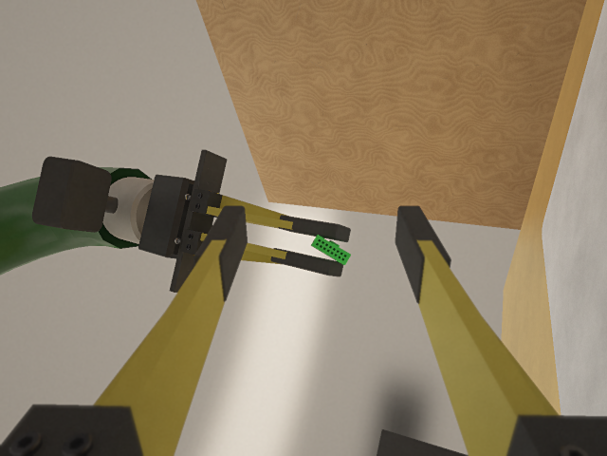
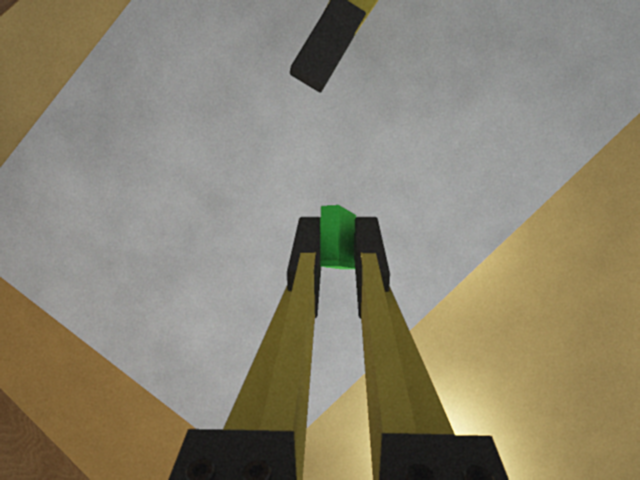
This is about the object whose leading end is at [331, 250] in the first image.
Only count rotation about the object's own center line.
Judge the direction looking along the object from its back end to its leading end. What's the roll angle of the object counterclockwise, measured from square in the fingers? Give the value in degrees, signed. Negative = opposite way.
18.5
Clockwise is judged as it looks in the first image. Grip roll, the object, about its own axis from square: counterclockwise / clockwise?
Clockwise
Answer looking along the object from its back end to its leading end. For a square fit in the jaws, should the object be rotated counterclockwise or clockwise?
Clockwise
